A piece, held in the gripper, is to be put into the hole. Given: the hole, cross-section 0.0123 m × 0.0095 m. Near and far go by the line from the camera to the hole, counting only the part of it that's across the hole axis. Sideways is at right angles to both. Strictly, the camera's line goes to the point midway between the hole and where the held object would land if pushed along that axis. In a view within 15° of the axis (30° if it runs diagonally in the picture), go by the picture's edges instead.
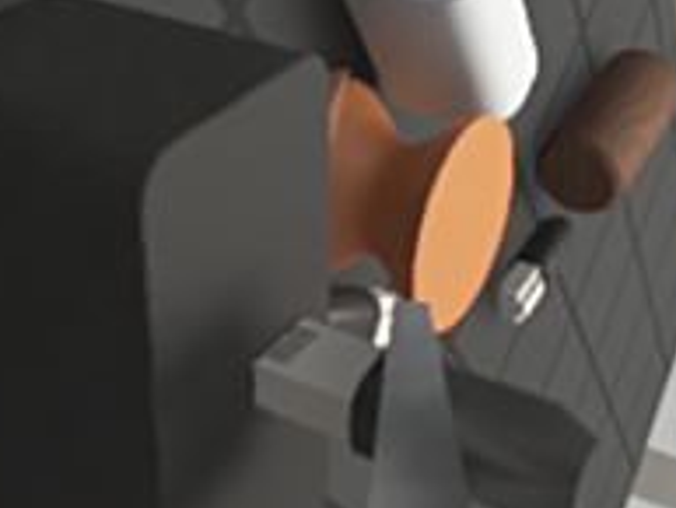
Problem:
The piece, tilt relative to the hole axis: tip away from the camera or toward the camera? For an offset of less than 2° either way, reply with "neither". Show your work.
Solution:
If it were straight, the piece would be seen about 64° from end-on
It's seen about 64° from end-on
Its tail end leans 64 - 64 = 0°
Answer: neither
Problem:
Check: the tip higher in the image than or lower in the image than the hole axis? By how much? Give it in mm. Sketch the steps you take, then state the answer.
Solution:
Tip at (278,359), hole at (277,358)
Gap along the axis ≈ 0.1 mm
Pushed straight in, it lands at (277,358)
Its miss has a component of 0.0 px up in the image
Scale that way ≈ 7.69 px/mm
Offset = 0.0 / 7.69 = 0.0 mm
Answer: 0.0 mm
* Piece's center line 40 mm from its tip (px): (555,467)
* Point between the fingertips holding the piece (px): (408,372)
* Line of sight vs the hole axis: 63°
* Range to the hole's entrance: 17.0 cm
